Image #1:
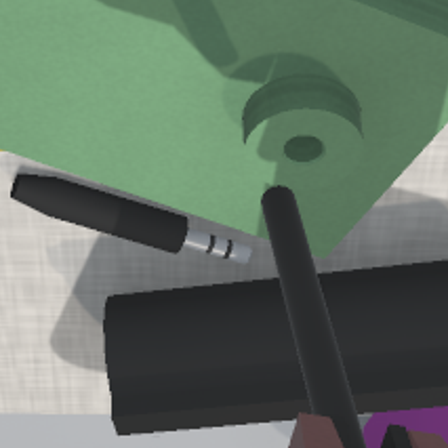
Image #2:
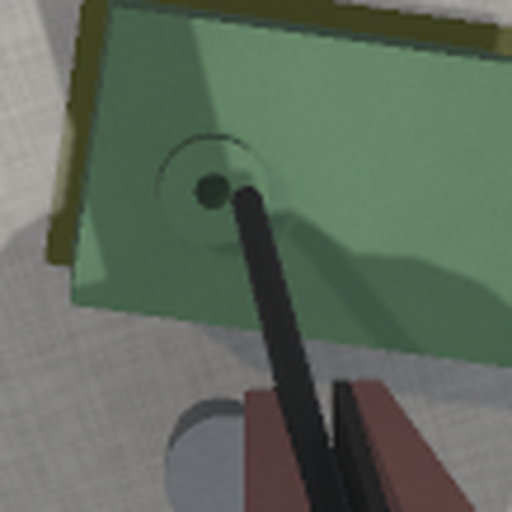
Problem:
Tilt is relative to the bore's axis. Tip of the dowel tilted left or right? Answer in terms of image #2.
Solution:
Left
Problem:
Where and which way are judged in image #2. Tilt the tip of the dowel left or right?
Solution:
Right
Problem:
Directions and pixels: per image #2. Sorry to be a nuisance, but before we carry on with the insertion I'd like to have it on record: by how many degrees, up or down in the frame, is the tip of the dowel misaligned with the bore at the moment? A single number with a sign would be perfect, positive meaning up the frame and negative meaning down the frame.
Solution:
+20°
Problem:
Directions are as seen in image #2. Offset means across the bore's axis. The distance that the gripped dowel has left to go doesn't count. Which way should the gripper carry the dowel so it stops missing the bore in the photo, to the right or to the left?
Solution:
It should carry it to the left.
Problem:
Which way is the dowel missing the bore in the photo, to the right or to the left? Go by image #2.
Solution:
It's missing it to the right.
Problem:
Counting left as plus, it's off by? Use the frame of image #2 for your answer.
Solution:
-4 mm
